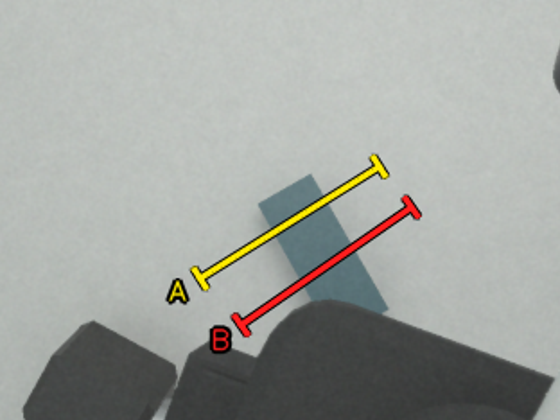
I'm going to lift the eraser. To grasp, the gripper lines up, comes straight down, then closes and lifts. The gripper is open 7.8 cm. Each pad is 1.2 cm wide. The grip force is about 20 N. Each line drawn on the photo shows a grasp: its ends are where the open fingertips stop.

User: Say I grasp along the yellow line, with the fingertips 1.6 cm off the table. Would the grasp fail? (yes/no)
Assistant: yes
